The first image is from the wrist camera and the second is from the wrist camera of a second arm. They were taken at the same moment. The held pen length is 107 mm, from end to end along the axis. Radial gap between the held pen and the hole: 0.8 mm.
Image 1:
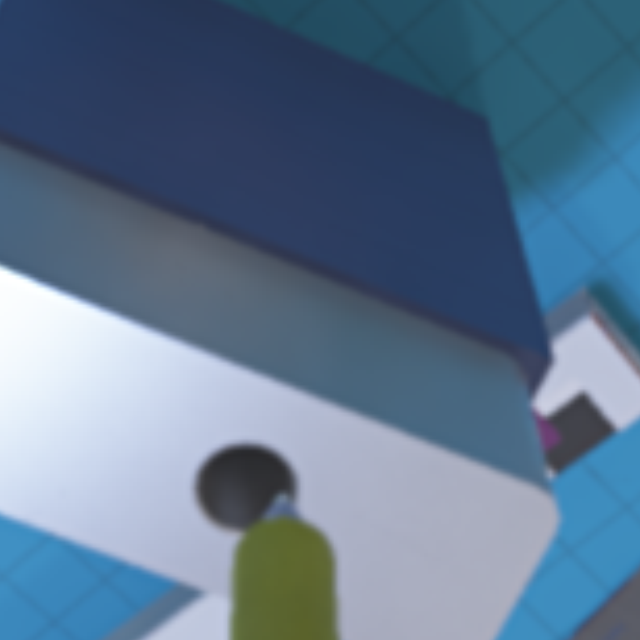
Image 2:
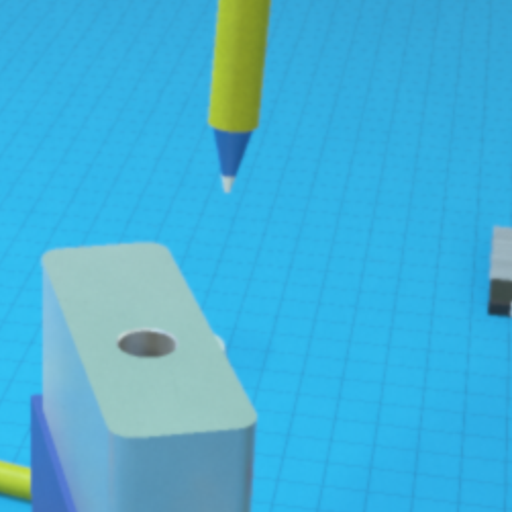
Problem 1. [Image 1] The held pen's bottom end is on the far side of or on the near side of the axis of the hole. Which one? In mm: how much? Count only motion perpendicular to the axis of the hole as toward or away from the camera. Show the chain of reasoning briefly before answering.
Image 1: leading end at (283, 499), hole at (246, 490)
Image 2: leading end at (227, 191), hole at (147, 342)
Let g be the gap along the axis, d the offset away from image 1's camera, and s the offset to the right in image 1
s ≈ 3.5 mm
In image 1 it looks 0.7 mm out along the axis: 0.47 g + 0.88 d - 0.02 s = 0.7
In image 2 it looks 26.0 mm out along the axis: 0.88 g - 0.28 d - 0.38 s = 26.0
Solving: g = 26.8 mm, d = -13.4 mm
So: near side, 13.4 mm
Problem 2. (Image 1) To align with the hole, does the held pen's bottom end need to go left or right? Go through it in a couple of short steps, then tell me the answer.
Leading end at (283, 499), hole at (246, 490)
Gap along the axis ≈ 26.9 mm
Pushed straight in, it lands at (283, 370)
Its miss has a component of 35.3 px right
Scale that way ≈ 10.02 px/mm
Offset = 35.3 / 10.02 = 3.5 mm
So: left
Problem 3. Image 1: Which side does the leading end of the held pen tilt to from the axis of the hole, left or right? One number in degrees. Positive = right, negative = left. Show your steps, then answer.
Leading end at (283, 499)
20 mm back along its center line: (284, 607)
If it were straight, that would be at (283, 619)
The difference has a component of 0.2 px right
At about 12.77 px/mm, that's 0.2 / 12.77 = 0.0 mm
Its back end leans asin(0.0 / 20) = 0° that way
So: 0
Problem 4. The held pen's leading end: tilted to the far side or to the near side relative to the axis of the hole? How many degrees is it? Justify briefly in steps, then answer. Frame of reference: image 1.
Leading end at (283, 499)
20 mm back along its center line: (284, 607)
If it were straight, that would be at (283, 619)
The difference has a component of 11.4 px to the near side
At about 10.96 px/mm, that's 11.4 / 10.96 = 1.0 mm
Its back end leans asin(1.0 / 20) = 3° that way, so its leading end points to the far side
So: far side, 3°
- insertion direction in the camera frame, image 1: [0.00, -0.44, 0.90]
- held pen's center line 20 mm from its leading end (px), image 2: (237, 78)
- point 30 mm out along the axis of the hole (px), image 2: (151, 184)
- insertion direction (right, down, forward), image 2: [0.00, 0.89, 0.46]
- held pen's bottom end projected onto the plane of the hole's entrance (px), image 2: (220, 331)
